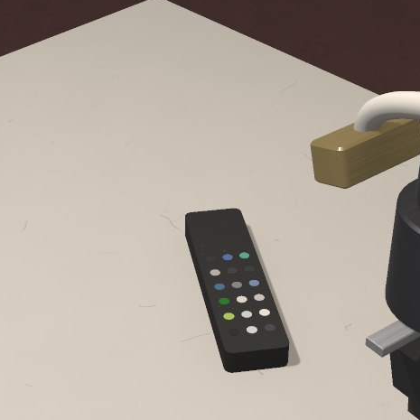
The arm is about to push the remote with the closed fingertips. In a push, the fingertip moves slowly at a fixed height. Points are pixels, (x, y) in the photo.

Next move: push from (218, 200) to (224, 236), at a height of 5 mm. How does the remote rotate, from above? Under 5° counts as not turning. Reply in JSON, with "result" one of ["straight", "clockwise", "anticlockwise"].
{"result": "straight"}
